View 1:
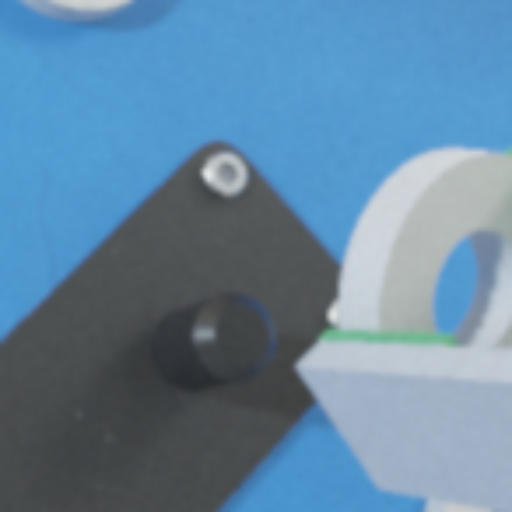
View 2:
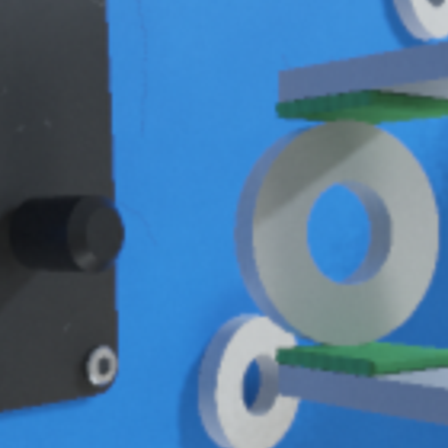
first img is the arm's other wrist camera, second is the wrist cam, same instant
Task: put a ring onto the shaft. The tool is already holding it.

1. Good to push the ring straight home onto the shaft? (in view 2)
No. Swing the ring's rear end 24° farther from the camera, pivoting on its leading end. Then guide it straight on.
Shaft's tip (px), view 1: [242, 335]
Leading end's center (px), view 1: [434, 284]
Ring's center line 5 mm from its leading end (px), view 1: [475, 292]
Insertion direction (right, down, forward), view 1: [-0.27, 0.15, 0.95]
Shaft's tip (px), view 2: [105, 233]
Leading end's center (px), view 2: [328, 233]
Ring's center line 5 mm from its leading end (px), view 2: [349, 233]
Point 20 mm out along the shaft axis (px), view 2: [203, 233]
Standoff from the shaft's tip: 42 mm
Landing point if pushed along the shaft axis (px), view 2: [105, 233]
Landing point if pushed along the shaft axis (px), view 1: [241, 335]
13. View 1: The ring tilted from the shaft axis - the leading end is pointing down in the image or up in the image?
Up
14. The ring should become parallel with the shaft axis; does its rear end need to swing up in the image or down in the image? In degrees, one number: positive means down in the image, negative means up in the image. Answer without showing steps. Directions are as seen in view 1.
-21
